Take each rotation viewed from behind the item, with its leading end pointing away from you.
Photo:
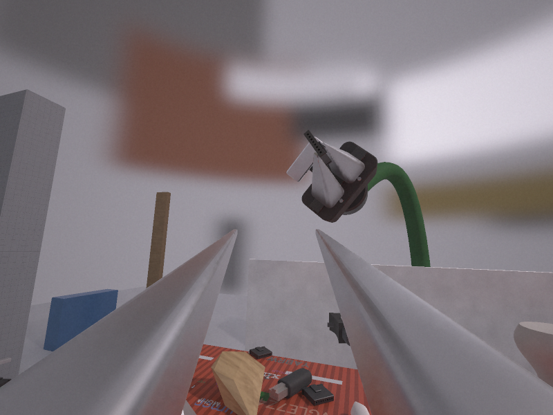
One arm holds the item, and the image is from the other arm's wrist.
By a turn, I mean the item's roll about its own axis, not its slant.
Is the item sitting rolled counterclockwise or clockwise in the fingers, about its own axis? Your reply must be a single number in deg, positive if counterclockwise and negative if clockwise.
17
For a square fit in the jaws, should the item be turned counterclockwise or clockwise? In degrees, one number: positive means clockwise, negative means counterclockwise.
17
